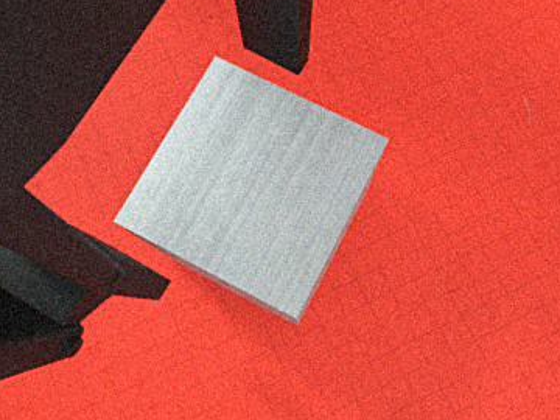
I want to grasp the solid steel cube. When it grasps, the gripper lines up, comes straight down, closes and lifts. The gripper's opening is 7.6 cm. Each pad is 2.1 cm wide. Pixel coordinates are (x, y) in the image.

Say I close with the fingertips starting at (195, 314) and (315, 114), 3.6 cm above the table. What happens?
It's held firmly, and lifts cleanly.
